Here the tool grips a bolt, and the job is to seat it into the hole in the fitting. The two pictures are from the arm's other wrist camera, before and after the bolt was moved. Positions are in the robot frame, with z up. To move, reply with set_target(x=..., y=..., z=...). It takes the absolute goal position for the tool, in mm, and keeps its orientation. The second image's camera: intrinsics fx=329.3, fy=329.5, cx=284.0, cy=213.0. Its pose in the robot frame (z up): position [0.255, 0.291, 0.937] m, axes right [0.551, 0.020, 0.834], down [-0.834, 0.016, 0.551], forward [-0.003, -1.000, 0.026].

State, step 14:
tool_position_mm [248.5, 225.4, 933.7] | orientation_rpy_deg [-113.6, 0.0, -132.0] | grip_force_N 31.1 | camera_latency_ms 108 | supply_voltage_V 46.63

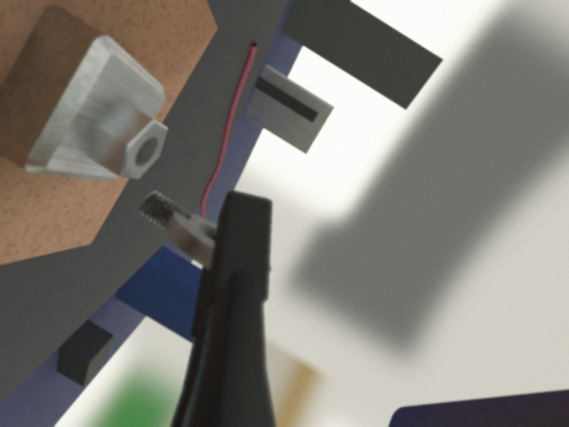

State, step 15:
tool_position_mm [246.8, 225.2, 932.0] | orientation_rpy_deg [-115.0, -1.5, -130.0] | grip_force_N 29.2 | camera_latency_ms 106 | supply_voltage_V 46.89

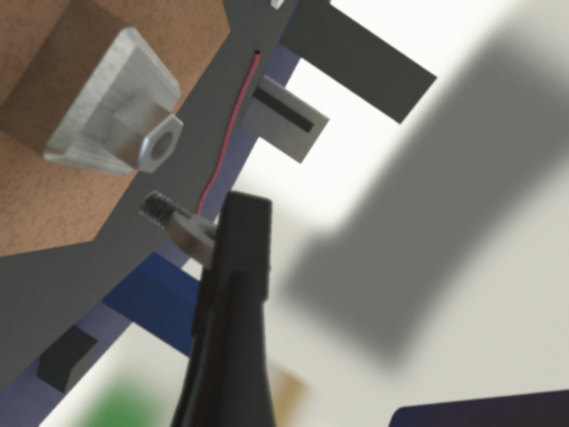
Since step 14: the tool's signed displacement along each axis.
[-1.7, -0.2, -1.7]

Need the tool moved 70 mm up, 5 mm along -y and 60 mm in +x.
set_target(x=306.8, y=220.2, z=1002.0)

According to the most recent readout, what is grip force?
29.2 N
